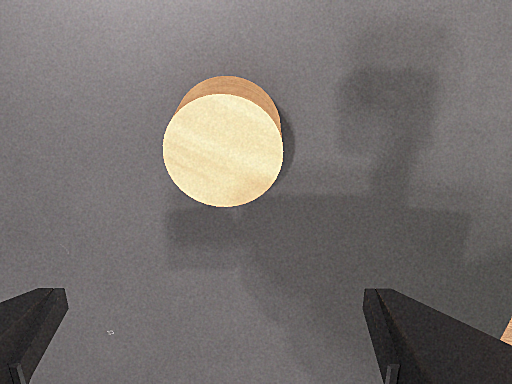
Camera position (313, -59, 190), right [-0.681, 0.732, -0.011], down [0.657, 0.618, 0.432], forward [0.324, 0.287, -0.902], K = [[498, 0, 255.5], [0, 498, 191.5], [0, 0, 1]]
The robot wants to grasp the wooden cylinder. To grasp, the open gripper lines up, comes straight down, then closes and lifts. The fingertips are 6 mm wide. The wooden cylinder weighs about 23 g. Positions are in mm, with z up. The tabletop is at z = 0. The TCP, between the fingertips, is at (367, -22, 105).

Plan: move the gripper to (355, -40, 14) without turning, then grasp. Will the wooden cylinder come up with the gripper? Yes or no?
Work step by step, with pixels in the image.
Open fingertips: (133, 90) and (306, 89)
Their height above the table: 14 mm
Way in: clear.
The fingers overlap it by 13 mm from their tips.
They meet a corner or a slope.
That's too steep for friction to hold.
Answer: No

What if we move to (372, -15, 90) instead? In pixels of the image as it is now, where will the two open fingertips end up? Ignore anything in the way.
(100, 283) and (353, 283)

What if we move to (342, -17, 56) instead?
(191, 149) and (409, 148)
